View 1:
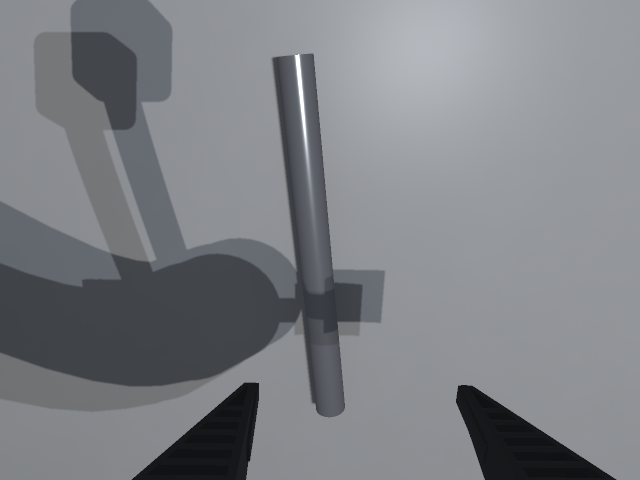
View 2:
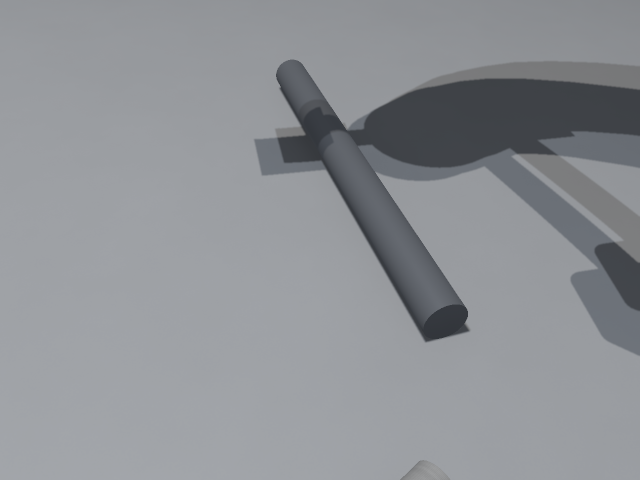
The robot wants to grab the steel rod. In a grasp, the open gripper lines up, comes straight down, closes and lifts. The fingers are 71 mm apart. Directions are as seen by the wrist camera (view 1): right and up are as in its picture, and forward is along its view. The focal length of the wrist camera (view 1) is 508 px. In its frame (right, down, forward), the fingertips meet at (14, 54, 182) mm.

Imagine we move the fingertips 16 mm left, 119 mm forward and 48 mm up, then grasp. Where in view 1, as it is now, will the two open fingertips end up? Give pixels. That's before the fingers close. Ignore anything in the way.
(256, 249) and (376, 251)

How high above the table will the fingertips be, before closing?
7 mm

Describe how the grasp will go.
It's held firmly, and lifts cleanly.

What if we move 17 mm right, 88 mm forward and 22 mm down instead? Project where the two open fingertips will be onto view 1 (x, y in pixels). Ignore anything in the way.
(310, 384) and (444, 385)

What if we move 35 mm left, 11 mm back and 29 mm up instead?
(150, 314) and (363, 317)
